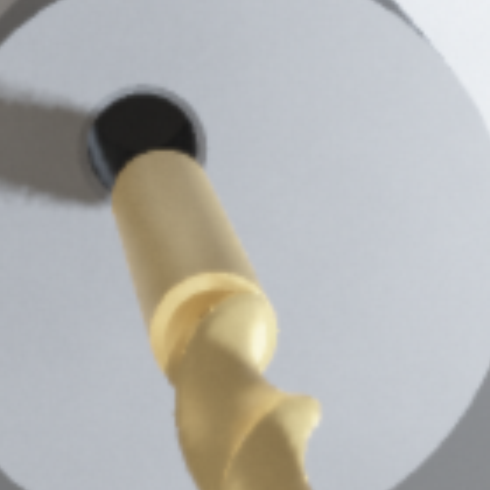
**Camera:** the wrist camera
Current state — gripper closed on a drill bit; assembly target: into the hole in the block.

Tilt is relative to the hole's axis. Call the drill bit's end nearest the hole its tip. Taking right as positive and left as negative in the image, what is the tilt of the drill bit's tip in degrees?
-4.1°
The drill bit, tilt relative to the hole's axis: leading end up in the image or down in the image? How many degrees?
down, 0.4 deg
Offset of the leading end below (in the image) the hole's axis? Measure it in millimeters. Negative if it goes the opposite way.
2.8
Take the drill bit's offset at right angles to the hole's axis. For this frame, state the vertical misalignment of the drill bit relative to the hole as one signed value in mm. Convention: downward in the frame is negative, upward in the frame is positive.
-2.8 mm
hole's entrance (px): x=142, y=150
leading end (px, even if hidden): x=161, y=198
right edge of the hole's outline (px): x=197, y=150
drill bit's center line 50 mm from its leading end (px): x=205, y=313
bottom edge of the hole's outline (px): x=142, y=204
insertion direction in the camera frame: [0.00, -0.42, 0.91]
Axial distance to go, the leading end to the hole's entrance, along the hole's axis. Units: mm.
Can't tell exactly from nearly end-on: roughly 0 to 28 mm. A look from the side would help.
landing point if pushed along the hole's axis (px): x=159, y=171
